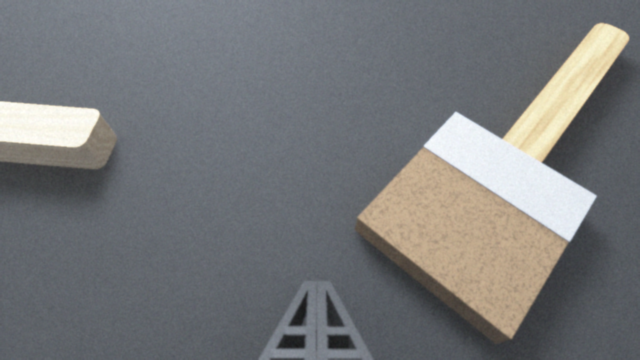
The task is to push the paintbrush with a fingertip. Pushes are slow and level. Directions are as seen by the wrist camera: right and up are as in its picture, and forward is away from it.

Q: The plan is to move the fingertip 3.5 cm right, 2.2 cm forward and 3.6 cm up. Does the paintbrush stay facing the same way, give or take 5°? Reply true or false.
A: false
